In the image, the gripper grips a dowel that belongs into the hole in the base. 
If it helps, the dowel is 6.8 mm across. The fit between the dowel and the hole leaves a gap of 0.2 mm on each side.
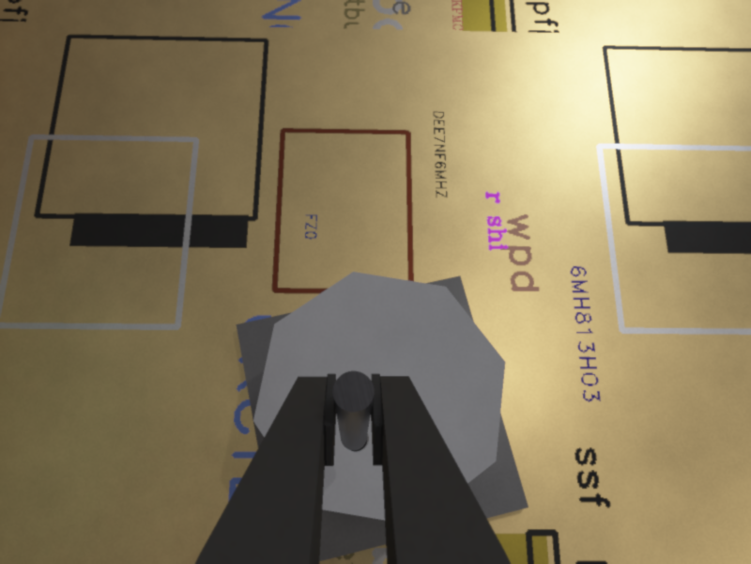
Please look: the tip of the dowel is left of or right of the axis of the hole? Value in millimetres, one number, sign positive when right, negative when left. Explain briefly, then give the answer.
Leading end at (353, 436), hole at (355, 438)
Gap along the axis ≈ 26.8 mm
Pushed straight in, it lands at (353, 446)
Its miss has a component of 1.7 px left
Scale that way ≈ 3.36 px/mm
Offset = 1.7 / 3.36 = 0.5 mm
Answer: -0.5

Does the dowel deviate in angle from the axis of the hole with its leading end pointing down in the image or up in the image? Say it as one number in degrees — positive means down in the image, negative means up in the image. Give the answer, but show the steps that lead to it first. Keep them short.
Leading end at (353, 436)
50 mm back along its center line: (353, 407)
If it were straight, that would be at (353, 408)
The difference has a component of 1.4 px up in the image
At about 5.35 px/mm, that's 1.4 / 5.35 = 0.3 mm
Its tail end leans asin(0.3 / 50) = 0° that way
Answer: 0

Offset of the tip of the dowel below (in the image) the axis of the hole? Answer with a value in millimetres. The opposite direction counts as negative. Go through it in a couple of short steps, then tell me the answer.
Leading end at (353, 436), hole at (355, 438)
Gap along the axis ≈ 26.8 mm
Pushed straight in, it lands at (353, 446)
Its miss has a component of 7.8 px down in the image
Scale that way ≈ 3.45 px/mm
Offset = 7.8 / 3.45 = 2.3 mm
Answer: 2.3
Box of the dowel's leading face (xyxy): [340, 423, 366, 450]
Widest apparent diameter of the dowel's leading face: 27 px
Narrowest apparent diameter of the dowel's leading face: 26 px
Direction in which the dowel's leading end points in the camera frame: [-0.03, 0.33, 0.94]
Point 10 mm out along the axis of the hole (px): (355, 435)
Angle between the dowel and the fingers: 42°
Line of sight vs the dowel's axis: 6°
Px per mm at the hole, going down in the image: 3.4
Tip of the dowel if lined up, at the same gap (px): (355, 428)
